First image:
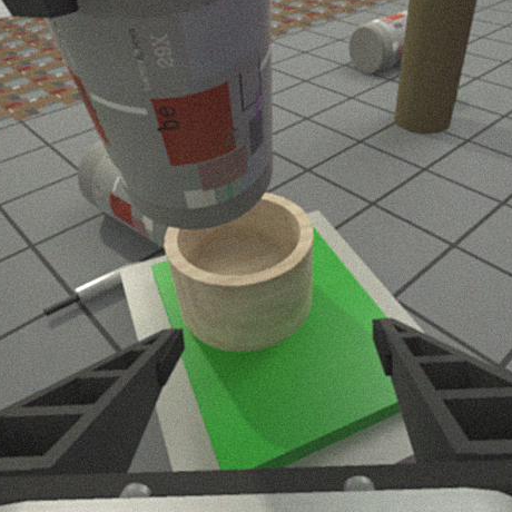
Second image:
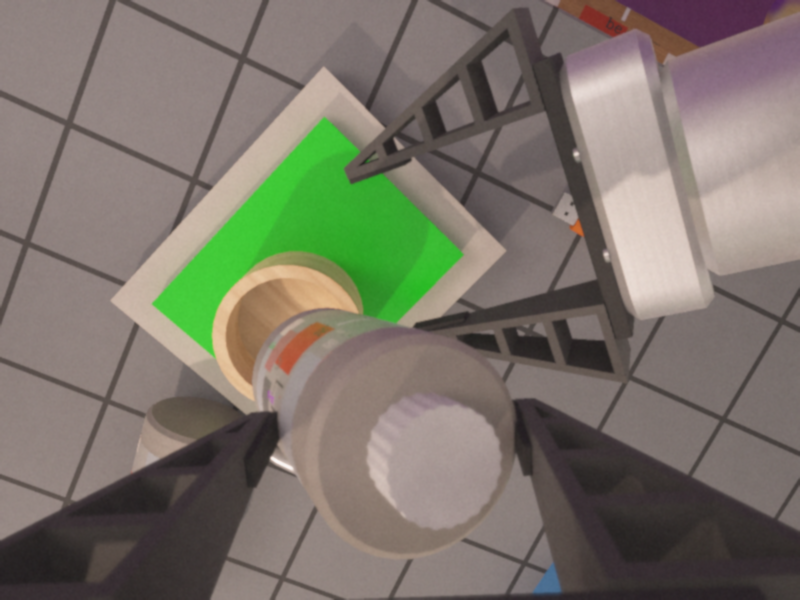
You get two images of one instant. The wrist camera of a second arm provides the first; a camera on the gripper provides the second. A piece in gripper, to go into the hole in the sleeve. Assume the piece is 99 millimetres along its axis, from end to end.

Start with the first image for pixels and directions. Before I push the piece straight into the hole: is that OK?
No. Tilt the piece's tail end 19° to the far side, pivoting on its leading end. Shift the piece 11 mm right and 12 mm to the far side. Then push it straight in.
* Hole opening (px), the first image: (239, 232)
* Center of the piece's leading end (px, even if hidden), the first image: (199, 170)
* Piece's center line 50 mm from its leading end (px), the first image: (167, 32)
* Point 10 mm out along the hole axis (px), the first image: (236, 212)
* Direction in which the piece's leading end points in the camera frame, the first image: [-0.01, 0.50, 0.86]
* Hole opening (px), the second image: (288, 339)
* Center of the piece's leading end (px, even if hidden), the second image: (323, 378)
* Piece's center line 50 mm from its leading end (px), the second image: (368, 410)
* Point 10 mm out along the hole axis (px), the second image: (285, 346)
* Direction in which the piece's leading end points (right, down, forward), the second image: [-0.35, -0.05, 0.94]
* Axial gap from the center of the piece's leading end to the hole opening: 37 mm
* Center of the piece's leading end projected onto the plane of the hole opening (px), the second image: (329, 346)
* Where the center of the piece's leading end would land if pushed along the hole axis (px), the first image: (213, 255)
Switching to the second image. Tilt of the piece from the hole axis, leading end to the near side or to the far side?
Far side
